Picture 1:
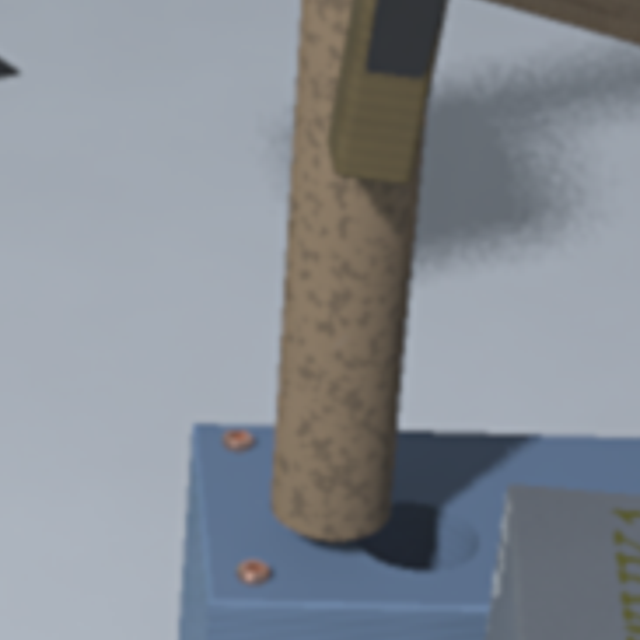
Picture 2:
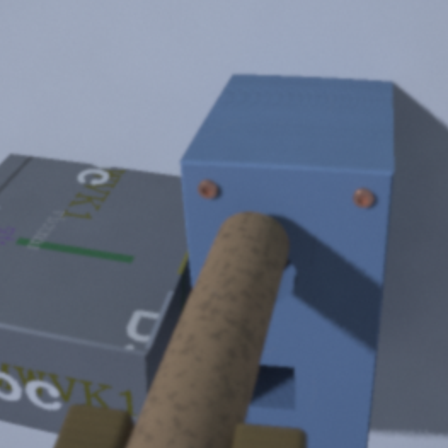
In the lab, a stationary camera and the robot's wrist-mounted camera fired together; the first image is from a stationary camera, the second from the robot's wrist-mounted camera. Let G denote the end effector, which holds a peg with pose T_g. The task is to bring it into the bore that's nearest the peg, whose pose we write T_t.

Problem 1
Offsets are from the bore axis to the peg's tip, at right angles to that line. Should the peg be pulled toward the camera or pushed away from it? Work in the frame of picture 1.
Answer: pushed

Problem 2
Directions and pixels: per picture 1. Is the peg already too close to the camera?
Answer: Yes

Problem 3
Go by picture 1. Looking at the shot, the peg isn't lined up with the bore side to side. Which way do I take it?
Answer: Right

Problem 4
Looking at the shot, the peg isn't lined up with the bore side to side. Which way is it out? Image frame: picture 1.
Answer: Left

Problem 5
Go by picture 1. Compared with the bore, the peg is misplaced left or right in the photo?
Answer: Left
